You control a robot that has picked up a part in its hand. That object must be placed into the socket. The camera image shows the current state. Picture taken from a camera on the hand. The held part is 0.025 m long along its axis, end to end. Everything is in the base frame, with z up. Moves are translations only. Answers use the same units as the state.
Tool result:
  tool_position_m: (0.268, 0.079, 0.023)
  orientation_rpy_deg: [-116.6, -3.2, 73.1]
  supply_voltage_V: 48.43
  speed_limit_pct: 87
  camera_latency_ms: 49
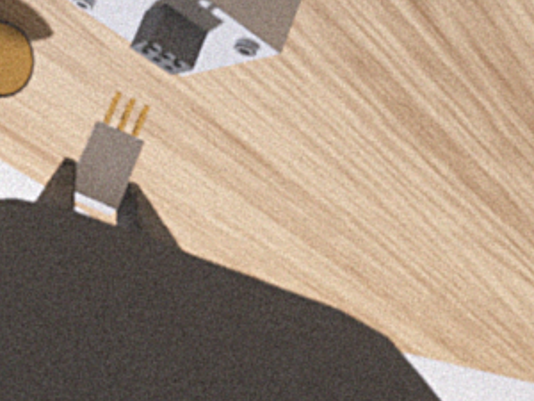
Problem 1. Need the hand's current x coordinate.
0.268

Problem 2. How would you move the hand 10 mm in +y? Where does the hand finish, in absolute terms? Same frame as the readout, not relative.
(0.268, 0.089, 0.023)

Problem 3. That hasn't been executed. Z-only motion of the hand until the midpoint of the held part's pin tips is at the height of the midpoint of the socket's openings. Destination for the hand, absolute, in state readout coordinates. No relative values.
(0.268, 0.079, 0.013)
